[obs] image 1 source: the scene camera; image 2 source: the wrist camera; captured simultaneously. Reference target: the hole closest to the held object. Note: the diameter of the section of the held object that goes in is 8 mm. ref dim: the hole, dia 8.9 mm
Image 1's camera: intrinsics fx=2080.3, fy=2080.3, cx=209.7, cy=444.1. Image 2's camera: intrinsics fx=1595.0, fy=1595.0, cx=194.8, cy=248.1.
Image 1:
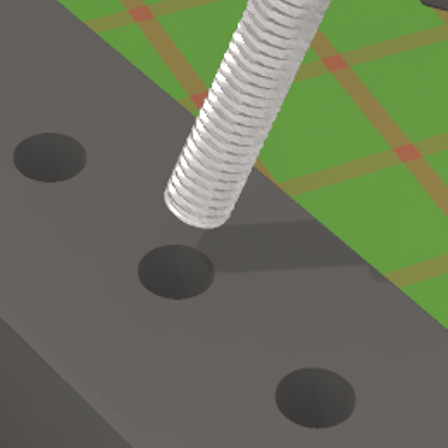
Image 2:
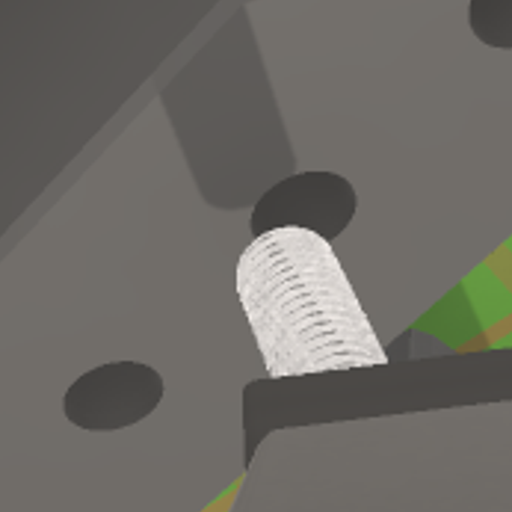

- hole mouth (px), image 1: [176, 271]
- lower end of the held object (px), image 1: [195, 205]
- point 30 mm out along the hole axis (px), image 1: [186, 64]
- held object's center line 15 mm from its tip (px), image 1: [242, 104]
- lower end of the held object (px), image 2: [285, 270]
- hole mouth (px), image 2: [303, 213]
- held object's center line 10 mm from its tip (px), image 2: [314, 338]
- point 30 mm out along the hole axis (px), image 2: [437, 511]
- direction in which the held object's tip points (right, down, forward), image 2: [-0.16, -0.47, 0.87]
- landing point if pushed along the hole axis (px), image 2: [259, 208]
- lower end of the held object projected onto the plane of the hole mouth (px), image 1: [193, 250]
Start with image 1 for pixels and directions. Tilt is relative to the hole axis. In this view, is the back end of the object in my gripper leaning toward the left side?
No
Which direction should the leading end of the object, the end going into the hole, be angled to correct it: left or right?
right
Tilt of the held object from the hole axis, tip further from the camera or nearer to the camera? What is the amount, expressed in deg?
3° nearer
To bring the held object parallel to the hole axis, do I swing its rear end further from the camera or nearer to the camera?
nearer
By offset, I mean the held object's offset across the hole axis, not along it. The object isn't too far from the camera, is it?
Yes, it is.
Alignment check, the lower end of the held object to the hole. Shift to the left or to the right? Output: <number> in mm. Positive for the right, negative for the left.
-1.8
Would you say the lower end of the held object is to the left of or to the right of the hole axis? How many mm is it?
1.8 mm right
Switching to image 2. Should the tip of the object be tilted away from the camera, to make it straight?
No
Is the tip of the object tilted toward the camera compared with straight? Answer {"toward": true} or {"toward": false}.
{"toward": false}
